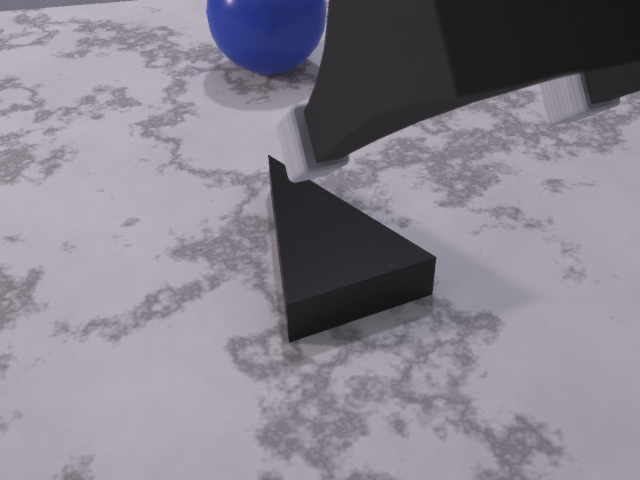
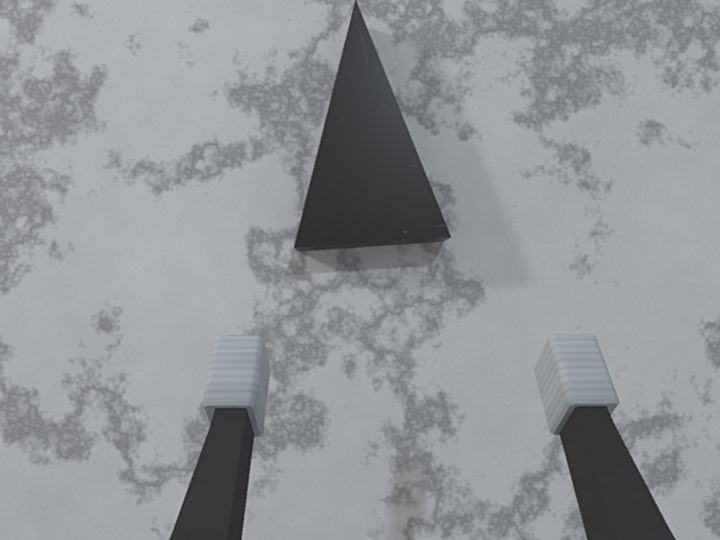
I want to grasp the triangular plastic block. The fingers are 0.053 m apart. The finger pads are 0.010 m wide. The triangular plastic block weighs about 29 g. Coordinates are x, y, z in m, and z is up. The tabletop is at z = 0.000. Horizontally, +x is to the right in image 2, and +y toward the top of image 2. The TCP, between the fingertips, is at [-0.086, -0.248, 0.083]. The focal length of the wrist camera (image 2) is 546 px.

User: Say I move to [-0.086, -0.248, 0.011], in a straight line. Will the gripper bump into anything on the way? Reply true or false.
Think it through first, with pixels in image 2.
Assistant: Path of the gripper's tip: [404, 352] to [383, 328]
Height above the table: 0.083 m to 0.011 m
Nothing is in the way.
Answer: false
